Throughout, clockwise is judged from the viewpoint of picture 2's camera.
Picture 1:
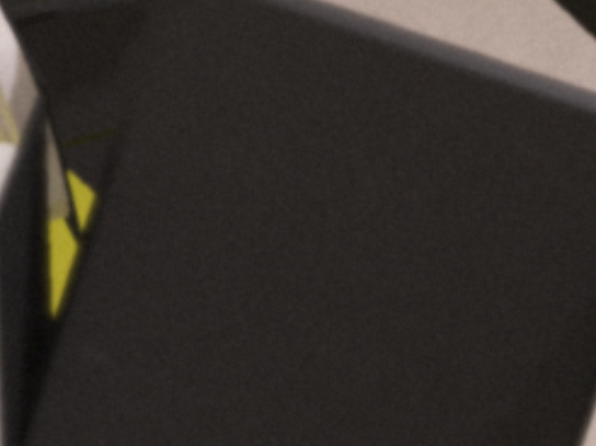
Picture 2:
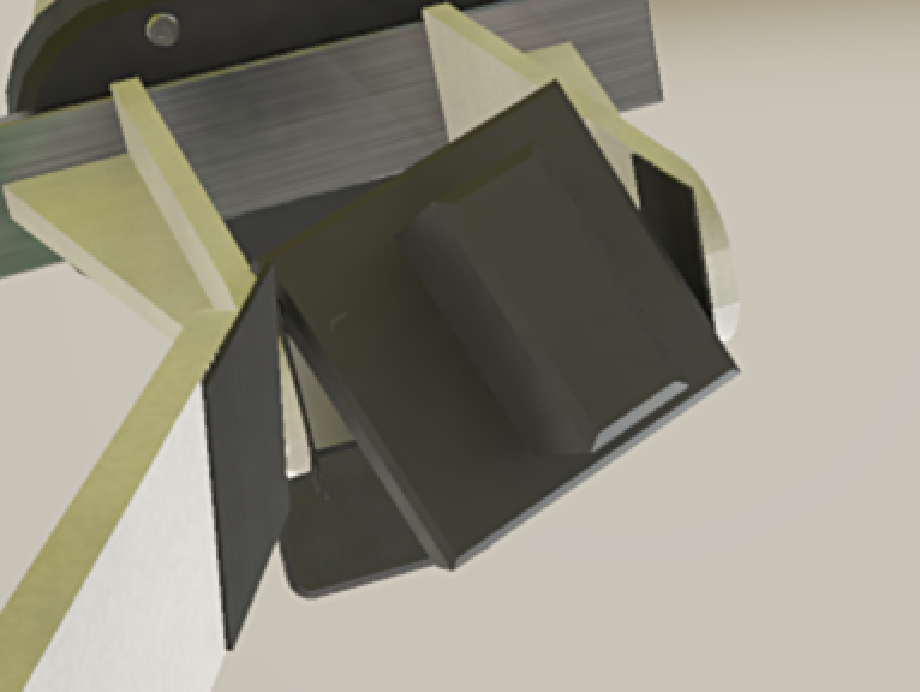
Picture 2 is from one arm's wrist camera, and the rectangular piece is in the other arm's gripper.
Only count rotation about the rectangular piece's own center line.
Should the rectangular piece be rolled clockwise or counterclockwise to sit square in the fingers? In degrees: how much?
clockwise, 16°
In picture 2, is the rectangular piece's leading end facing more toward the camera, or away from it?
toward
